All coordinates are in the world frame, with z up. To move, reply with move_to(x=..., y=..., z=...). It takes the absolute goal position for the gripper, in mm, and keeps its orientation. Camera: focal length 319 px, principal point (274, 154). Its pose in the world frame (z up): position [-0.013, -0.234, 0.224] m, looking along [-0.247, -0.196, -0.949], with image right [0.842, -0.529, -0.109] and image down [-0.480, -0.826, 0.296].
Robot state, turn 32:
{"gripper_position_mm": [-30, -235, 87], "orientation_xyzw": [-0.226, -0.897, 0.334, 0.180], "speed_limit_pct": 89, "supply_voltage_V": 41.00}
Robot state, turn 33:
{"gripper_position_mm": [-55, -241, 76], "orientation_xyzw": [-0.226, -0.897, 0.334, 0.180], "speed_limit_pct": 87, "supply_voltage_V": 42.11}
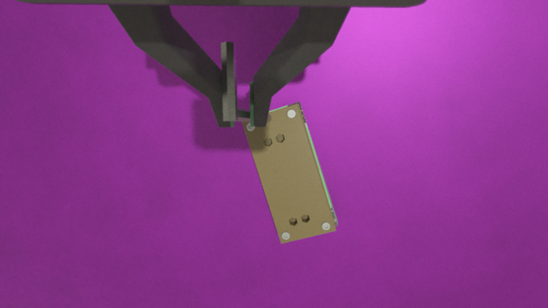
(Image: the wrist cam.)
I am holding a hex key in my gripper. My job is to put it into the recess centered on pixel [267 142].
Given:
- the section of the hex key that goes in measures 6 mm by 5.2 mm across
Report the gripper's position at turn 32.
[-30, -235, 87]
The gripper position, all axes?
[-55, -241, 76]
